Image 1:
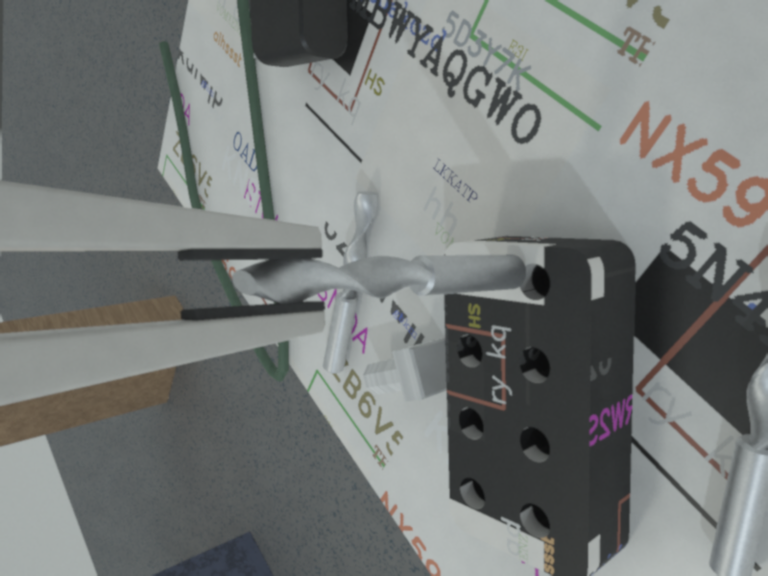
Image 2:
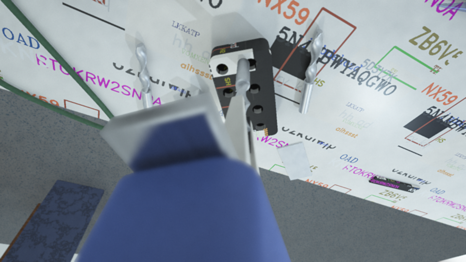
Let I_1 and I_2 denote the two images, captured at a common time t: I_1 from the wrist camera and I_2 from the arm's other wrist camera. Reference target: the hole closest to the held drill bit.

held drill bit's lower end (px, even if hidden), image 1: (513, 271)
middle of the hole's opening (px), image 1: (534, 282)
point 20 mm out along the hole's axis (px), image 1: (492, 291)
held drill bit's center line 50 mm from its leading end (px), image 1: (393, 276)
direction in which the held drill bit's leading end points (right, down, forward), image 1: [0.75, -0.04, 0.66]
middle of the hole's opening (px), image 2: (250, 64)
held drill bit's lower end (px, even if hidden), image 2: (243, 63)
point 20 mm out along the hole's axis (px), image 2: (251, 76)
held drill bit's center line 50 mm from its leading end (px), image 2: (242, 91)
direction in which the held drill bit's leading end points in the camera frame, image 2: [0.05, -0.63, 0.77]
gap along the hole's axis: 1.8 mm
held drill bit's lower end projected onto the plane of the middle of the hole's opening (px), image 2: (243, 62)
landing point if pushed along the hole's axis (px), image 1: (517, 271)
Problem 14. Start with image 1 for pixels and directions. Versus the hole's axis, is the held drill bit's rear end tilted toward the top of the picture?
yes
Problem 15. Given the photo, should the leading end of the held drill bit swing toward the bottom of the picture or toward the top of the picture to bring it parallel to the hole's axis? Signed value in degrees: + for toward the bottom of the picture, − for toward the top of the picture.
-6
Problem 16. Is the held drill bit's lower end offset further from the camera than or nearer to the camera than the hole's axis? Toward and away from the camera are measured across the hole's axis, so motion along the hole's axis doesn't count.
further
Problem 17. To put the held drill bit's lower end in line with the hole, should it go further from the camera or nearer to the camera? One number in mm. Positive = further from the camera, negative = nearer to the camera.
-5.2
